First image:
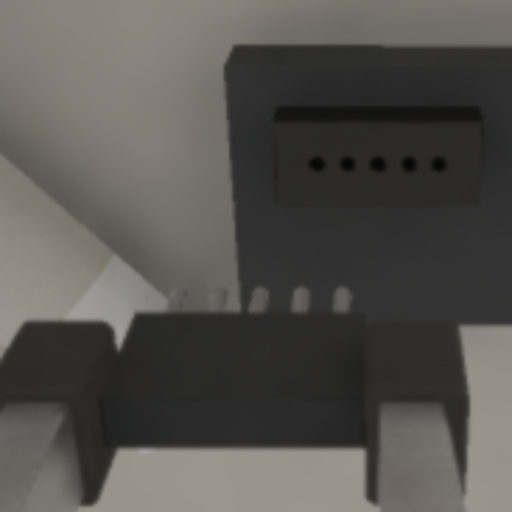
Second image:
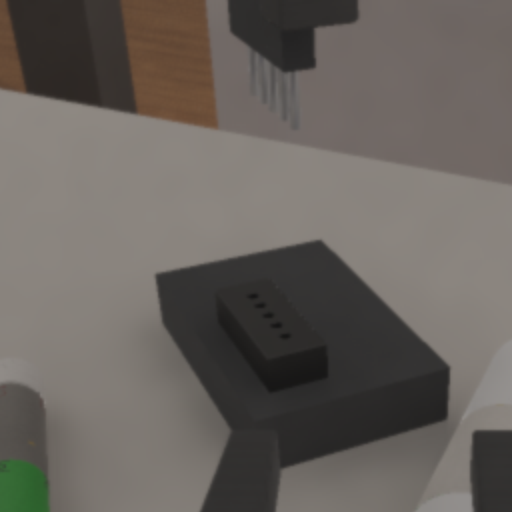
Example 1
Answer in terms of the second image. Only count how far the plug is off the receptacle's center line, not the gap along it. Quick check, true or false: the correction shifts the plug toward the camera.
False
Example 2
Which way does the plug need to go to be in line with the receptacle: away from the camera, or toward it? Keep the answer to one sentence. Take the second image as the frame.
It needs to go away from the camera.
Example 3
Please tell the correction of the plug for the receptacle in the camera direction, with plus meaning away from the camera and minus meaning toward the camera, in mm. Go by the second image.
+14 mm
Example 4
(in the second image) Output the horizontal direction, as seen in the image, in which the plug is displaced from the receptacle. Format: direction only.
right
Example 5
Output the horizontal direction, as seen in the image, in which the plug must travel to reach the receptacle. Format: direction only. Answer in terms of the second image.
left
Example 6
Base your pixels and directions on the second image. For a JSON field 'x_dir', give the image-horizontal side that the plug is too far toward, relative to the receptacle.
right
